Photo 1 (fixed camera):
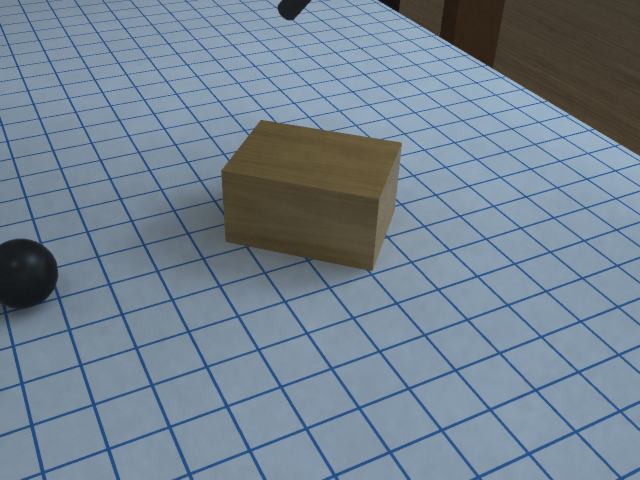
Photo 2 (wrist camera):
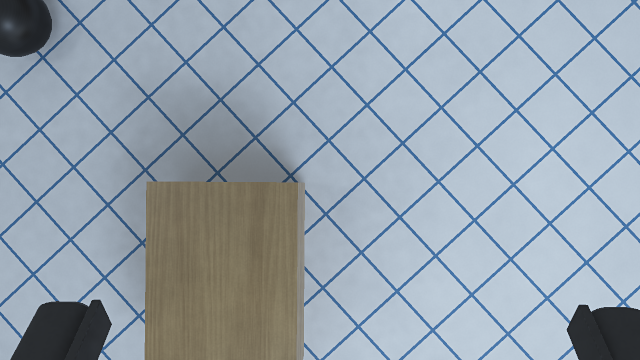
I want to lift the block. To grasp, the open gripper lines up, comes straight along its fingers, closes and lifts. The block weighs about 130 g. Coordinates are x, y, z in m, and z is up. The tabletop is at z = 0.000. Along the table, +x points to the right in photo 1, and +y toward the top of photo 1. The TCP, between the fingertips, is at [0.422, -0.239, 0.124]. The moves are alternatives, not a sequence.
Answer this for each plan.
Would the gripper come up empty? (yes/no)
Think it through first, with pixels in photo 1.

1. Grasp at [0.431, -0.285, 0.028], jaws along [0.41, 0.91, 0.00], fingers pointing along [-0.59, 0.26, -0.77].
Open fingertips: [293, 235] and [370, 142]
Their height above the table: 0.028 m
Way in: clear.
The fingers overlap it by 0.026 m from their tips.
Width at the pads: 0.060 m
Once gripped, the pads press on it about 10° from head-on.
Weight: about 130 g
Center of mass: [314, 192]
The pads can hold that.
Answer: no

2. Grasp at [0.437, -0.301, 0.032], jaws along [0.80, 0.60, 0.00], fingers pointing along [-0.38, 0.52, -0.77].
Open fingertips: [263, 226] and [422, 164]
Their height above the table: 0.032 m
Way in: clear.
The fingers overlap it by 0.020 m from their tips.
They meet a corner or a slope.
That's too steep for friction to hold.
Answer: yes

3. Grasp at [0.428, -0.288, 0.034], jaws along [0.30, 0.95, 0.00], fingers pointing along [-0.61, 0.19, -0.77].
Open fingertips: [298, 232] and [356, 133]
Their height above the table: 0.034 m
Way in: clear.
The fingers overlap it by 0.018 m from their tips.
Width at the pads: 0.058 m
Once gripped, the pads press on it head-on.
Weight: about 130 g
Center of mass: [314, 192]
The pads can hold that.
Answer: no

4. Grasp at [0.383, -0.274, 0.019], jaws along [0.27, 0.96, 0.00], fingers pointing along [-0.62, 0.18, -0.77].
Open fingertips: [210, 238] and [277, 142]
Their height above the table: 0.019 m
Way in: clear.
The fingers overlap it by 0.037 m from their tips.
Width at the pads: 0.057 m
Once gripped, the pads press on it head-on.
Weight: about 130 g
Center of mass: [314, 192]
The pads can hold that.
Answer: no

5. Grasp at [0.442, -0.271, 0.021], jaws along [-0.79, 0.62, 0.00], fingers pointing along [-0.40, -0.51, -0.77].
Open fingertips: [282, 150] and [434, 215]
Their height above the table: 0.021 m
Way in: clear.
The fingers overlap it by 0.029 m from their tips.
They meet a corner or a slope.
That's too steep for friction to hold.
Answer: yes

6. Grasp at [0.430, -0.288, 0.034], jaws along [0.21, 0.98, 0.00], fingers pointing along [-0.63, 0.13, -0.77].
Open fingertips: [312, 233] and [350, 131]
Their height above the table: 0.034 m
Way in: clear.
The fingers overlap it by 0.017 m from their tips.
Width at the pads: 0.059 m
Once gripped, the pads press on it about 5° from head-on.
Weight: about 130 g
Center of mass: [314, 192]
The pads can hold that.
Answer: no
